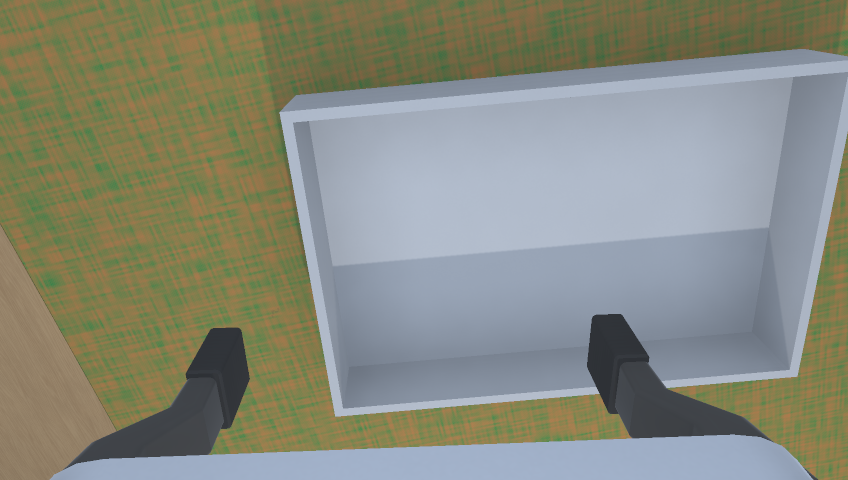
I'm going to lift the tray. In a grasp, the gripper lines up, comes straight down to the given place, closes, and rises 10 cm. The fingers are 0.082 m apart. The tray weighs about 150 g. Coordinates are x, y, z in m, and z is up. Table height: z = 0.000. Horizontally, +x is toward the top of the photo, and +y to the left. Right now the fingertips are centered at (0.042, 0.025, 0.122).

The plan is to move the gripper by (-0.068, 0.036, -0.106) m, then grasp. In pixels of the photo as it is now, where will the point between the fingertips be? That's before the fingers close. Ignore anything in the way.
(333, 342)

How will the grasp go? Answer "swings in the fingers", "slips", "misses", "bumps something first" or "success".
success

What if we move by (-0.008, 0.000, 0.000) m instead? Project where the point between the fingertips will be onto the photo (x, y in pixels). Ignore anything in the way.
(418, 375)

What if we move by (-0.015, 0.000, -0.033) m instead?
(416, 326)

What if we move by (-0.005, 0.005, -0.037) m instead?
(399, 293)

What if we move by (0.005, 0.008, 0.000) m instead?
(383, 329)

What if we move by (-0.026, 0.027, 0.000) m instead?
(314, 436)

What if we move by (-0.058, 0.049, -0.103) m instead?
(301, 328)

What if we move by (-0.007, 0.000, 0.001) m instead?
(418, 374)

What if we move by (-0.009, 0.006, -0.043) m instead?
(395, 293)
